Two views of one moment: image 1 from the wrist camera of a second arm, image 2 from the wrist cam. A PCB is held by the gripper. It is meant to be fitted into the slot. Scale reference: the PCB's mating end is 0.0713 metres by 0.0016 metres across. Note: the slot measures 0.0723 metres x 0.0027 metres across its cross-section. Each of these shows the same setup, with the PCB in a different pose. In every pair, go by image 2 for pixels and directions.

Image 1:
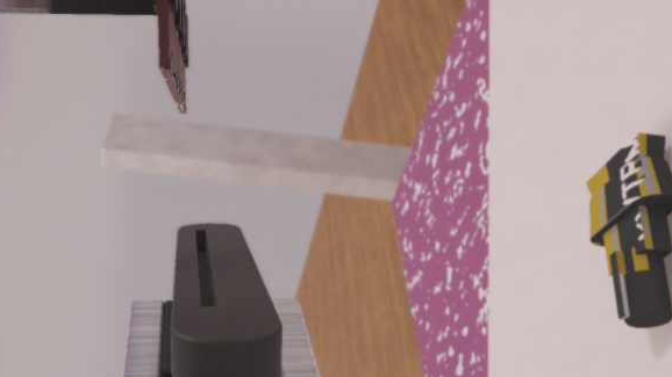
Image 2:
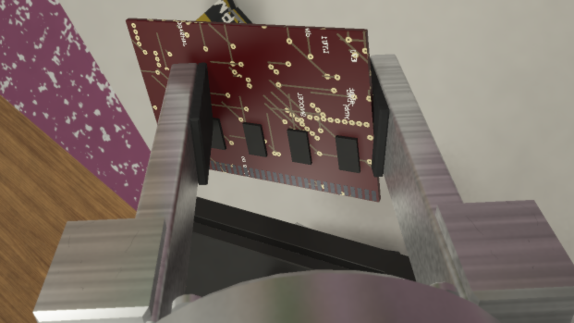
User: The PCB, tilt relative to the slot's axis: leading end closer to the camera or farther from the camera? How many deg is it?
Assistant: 3° closer
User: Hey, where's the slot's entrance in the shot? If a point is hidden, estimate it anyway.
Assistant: (278, 243)
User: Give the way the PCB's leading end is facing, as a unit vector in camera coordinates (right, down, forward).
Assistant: [0.16, 0.86, 0.48]

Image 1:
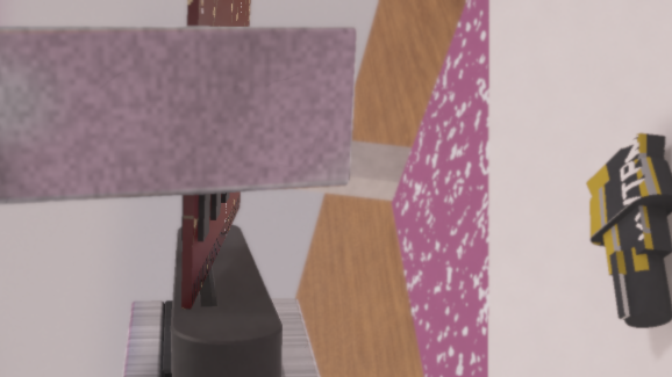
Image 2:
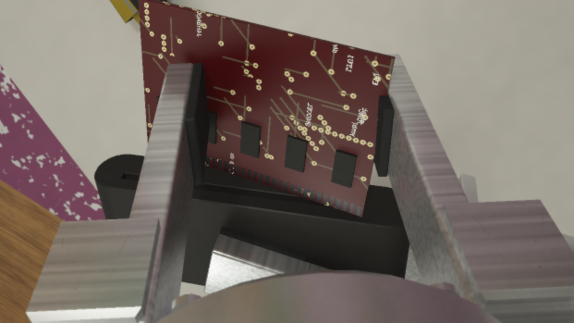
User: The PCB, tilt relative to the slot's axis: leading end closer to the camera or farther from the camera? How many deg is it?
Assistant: 1° closer
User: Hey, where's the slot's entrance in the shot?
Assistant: (231, 190)
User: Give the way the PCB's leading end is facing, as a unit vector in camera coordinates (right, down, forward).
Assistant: [-0.06, 0.85, 0.52]

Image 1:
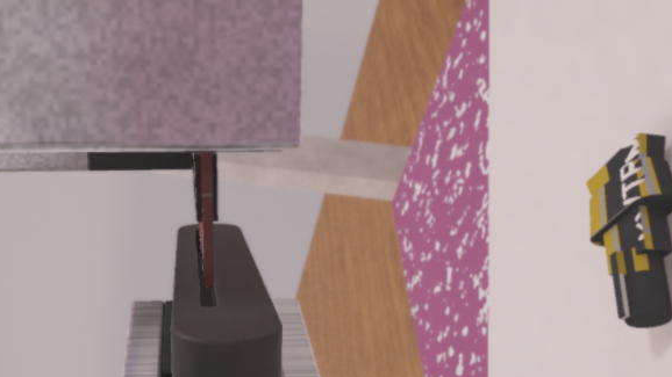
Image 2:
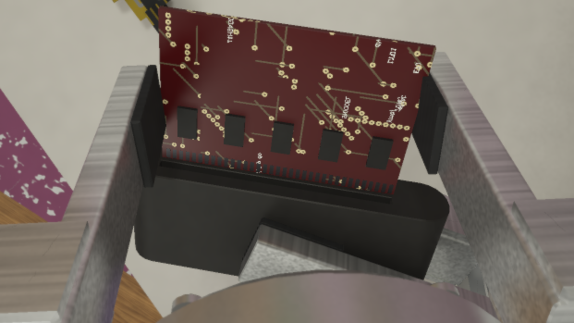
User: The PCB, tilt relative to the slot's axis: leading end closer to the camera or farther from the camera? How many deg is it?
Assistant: 0°
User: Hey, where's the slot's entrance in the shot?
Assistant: (274, 181)
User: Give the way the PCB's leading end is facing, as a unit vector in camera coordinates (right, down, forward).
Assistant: [-0.09, 0.82, 0.56]

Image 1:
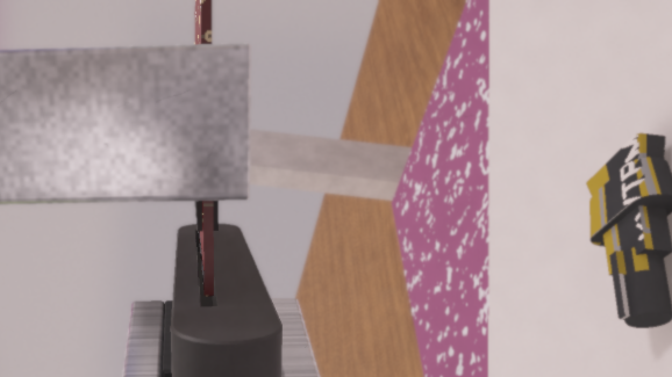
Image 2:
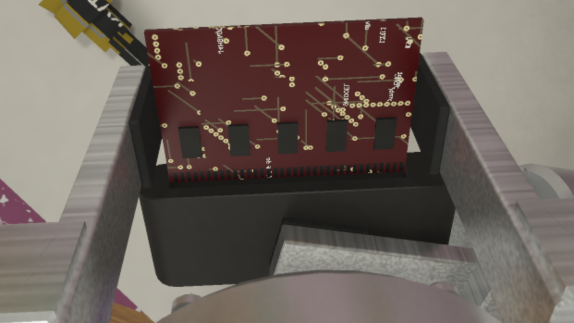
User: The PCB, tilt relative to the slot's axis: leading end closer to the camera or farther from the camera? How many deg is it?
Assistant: 0°
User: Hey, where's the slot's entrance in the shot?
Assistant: (287, 179)
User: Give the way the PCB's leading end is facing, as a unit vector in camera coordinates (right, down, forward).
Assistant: [0.03, 0.84, 0.54]

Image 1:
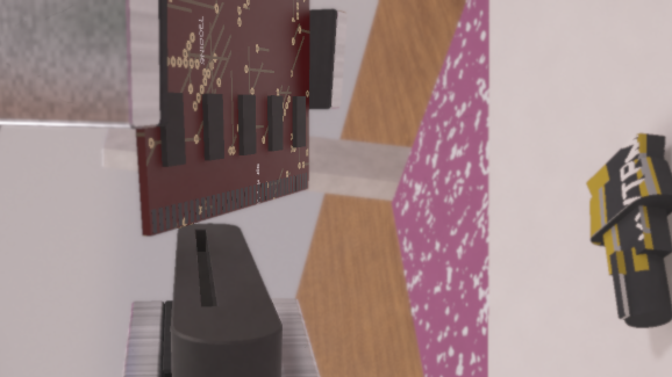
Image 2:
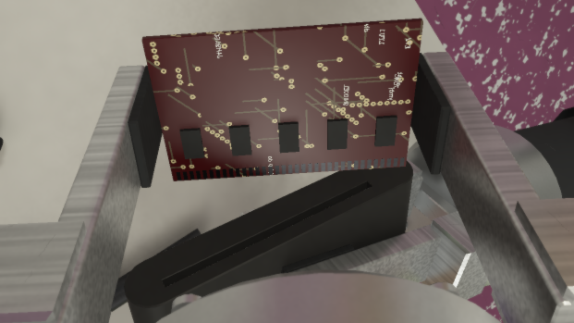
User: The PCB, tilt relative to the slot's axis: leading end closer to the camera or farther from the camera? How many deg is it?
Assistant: 2° farther
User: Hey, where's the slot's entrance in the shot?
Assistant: (275, 229)
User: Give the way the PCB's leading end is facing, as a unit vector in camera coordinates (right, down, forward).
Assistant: [0.06, 0.80, 0.59]

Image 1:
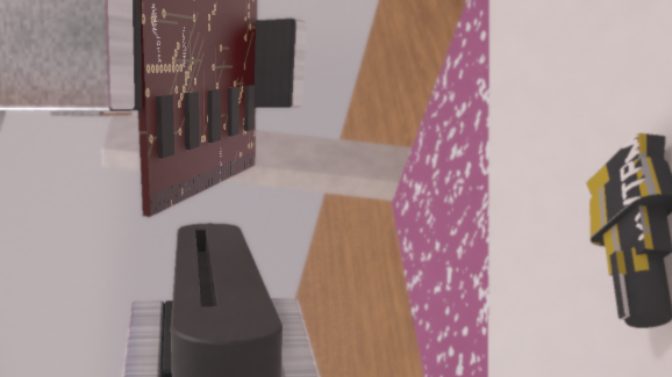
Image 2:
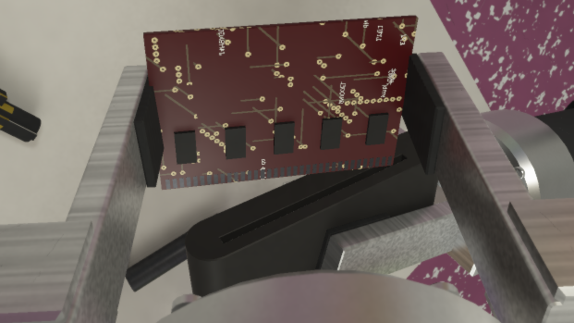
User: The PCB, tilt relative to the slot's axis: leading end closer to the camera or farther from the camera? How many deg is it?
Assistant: 1° closer
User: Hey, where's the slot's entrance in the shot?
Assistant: (320, 194)
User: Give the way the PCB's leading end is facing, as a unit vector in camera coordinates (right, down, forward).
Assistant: [-0.01, 0.84, 0.54]
